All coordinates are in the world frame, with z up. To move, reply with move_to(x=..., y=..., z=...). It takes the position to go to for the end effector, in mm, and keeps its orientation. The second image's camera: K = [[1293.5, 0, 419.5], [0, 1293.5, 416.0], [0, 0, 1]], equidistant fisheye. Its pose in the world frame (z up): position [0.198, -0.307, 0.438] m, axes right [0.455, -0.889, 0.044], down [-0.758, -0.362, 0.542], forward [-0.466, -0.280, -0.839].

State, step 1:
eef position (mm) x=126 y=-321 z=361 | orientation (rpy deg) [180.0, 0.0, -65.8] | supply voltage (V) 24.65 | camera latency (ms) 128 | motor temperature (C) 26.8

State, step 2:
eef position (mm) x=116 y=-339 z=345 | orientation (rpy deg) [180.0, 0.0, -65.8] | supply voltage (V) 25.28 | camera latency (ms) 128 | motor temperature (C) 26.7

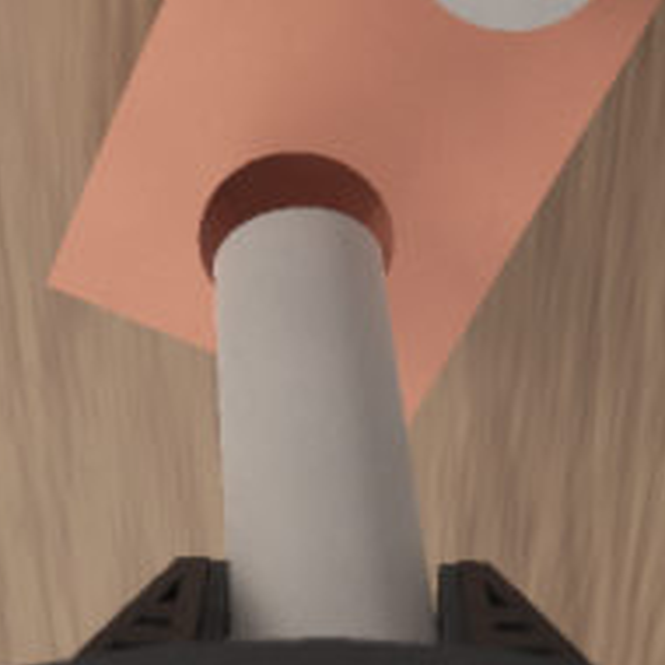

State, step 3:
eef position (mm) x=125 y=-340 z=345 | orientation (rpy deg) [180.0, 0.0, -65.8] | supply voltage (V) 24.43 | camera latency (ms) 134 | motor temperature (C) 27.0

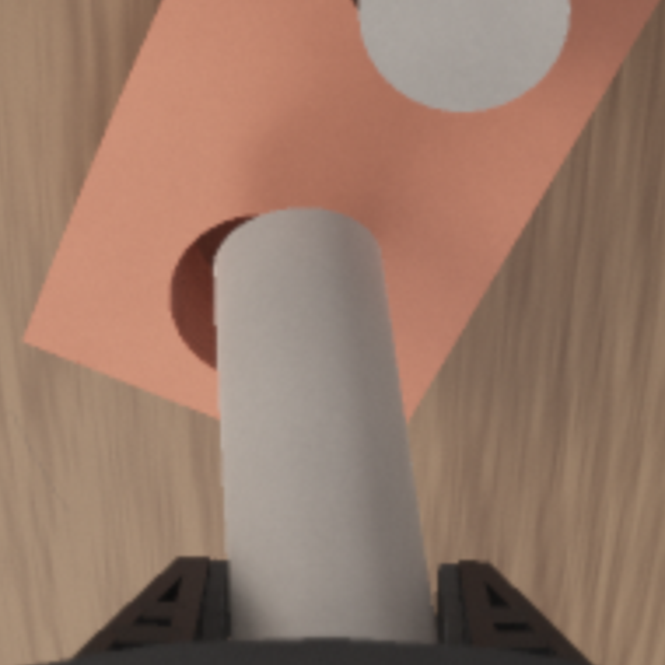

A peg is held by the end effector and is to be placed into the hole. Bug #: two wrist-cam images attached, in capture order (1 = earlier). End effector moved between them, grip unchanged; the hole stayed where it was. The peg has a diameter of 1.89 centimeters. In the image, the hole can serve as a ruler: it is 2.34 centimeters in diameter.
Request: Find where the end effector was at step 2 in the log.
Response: x=116 y=-339 z=345

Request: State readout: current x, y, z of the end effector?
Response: x=125 y=-340 z=345

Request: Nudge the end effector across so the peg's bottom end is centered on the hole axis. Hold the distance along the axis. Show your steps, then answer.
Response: Now at x=125 y=-340 z=345
Move by x=-10 y=0 z=0
x: 125 - 10 = 115
y: -340 + 0 = -340
z: 345 + 0 = 345
Answer: move_to(x=115, y=-340, z=345)

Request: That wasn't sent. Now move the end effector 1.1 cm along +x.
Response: move_to(x=136, y=-340, z=345)
